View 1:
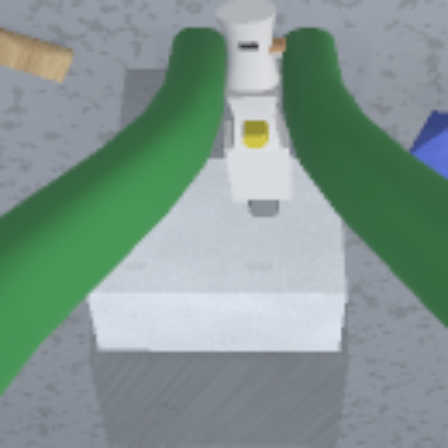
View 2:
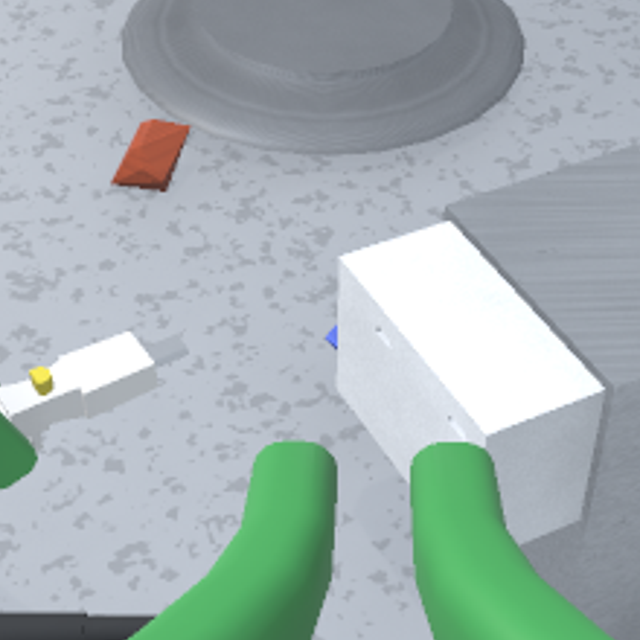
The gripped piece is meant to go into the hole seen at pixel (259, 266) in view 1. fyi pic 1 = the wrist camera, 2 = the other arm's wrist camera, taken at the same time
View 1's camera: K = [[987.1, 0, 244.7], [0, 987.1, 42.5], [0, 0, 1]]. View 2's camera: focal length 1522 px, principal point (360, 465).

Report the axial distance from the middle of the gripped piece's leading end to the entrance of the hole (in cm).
3.93
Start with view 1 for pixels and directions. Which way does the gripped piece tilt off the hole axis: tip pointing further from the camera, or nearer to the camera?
Nearer
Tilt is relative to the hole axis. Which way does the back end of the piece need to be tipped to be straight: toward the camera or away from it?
The back end needs to be tipped toward the camera.
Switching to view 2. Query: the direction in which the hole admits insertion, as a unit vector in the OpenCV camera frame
[0.88, -0.33, 0.34]
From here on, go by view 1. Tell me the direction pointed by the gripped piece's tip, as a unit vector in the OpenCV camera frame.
[0.07, 0.73, 0.68]
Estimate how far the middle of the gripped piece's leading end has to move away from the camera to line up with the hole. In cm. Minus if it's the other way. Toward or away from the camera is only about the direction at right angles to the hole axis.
1.43
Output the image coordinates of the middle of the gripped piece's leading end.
(264, 213)
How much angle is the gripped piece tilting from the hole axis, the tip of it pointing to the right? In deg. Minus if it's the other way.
4
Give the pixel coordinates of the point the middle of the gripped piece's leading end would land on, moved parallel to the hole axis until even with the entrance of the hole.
(262, 330)
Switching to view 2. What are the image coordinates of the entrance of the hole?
(383, 337)
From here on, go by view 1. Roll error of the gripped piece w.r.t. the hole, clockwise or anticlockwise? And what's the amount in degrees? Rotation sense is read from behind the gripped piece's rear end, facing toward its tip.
Hard to tell from this view: somewhere between 8° clockwise and 26° anticlockwise. I'd look again from closer, or from another side.
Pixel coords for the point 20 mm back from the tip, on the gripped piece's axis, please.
(257, 135)
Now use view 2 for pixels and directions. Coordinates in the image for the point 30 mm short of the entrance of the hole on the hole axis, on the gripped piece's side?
(236, 388)
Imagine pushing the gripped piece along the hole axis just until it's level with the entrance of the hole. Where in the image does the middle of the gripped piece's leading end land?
(384, 275)
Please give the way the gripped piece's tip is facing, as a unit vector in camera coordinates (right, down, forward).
[0.84, -0.40, 0.36]
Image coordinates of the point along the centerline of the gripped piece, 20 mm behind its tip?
(74, 387)
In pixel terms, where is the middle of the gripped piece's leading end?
(182, 343)
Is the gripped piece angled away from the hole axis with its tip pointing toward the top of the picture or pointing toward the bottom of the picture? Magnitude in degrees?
4° up
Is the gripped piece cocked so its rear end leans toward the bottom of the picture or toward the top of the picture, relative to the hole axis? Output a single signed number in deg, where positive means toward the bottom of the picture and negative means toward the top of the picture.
4
